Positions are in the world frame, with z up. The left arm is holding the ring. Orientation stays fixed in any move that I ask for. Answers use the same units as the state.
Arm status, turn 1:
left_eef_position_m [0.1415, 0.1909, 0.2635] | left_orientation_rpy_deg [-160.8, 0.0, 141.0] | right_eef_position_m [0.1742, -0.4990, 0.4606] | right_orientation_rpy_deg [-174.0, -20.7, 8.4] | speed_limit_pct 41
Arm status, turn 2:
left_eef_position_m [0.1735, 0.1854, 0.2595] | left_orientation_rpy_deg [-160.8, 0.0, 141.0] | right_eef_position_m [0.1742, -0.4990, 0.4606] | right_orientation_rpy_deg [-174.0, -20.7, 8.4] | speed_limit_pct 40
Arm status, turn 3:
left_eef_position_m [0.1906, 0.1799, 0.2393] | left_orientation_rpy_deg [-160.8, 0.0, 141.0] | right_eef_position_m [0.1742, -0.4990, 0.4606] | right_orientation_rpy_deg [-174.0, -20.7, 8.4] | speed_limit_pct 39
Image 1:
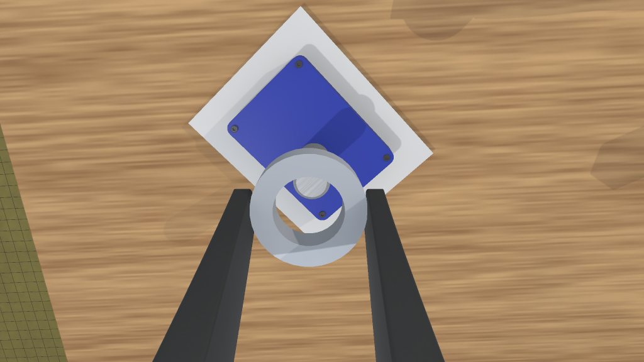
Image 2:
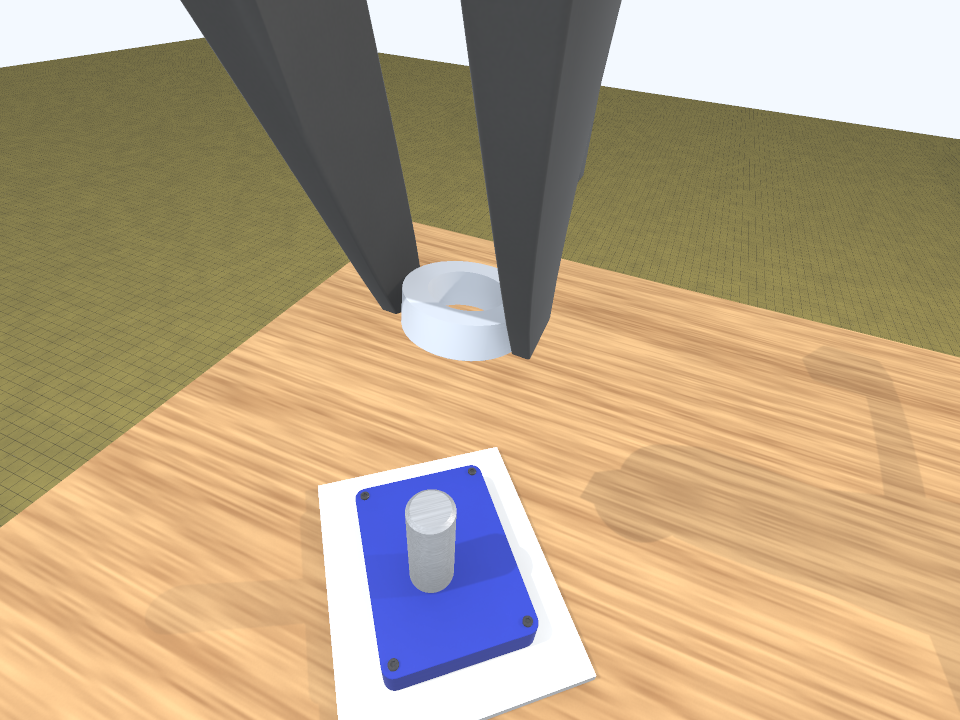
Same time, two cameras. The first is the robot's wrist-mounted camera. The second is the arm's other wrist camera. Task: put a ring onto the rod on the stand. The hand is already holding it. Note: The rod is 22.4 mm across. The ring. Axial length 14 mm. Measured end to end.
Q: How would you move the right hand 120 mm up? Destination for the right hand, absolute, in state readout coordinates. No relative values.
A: [0.1742, -0.4990, 0.5806]
